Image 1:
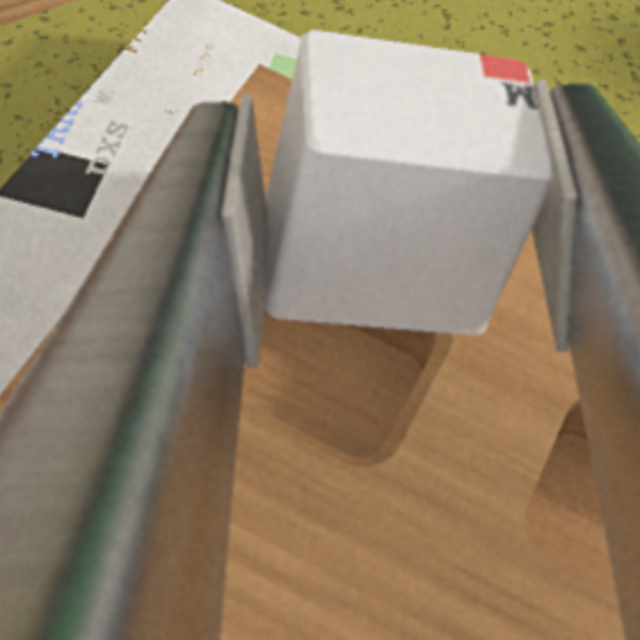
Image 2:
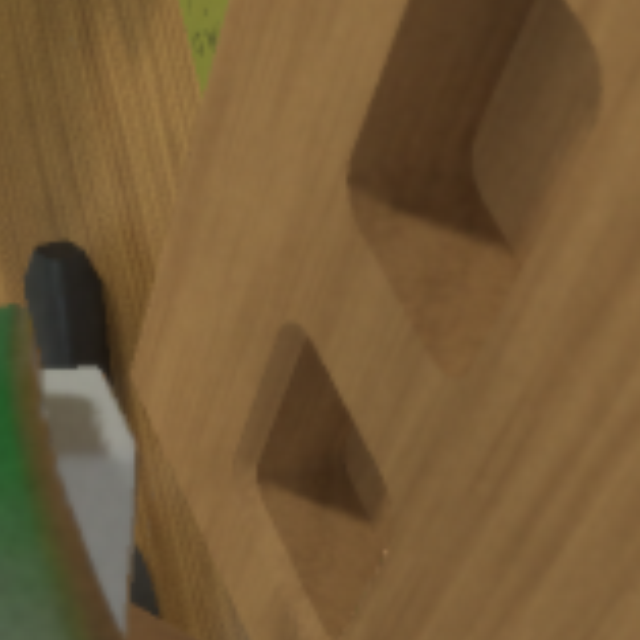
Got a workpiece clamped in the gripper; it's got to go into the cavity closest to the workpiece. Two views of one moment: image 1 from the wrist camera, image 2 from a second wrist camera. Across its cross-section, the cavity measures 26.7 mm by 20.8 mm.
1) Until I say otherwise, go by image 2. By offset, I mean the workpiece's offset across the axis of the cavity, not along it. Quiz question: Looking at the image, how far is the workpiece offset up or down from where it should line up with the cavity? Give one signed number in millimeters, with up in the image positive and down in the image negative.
+2.4 mm
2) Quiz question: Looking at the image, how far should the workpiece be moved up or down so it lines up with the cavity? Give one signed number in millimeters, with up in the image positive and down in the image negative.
-2.4 mm
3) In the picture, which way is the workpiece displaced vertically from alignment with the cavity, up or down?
Up
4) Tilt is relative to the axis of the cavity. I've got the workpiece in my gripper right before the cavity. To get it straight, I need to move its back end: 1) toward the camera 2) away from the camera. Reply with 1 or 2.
1
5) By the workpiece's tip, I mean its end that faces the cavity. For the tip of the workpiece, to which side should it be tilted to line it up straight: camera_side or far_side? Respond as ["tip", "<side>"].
["tip", "far_side"]
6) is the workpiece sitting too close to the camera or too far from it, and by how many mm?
too close to the camera, 4.2 mm
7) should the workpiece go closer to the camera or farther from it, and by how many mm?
farther from the camera, 4.2 mm
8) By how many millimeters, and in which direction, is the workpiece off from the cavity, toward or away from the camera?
4.2 mm toward the camera
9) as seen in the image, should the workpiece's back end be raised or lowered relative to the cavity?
it should be lowered.
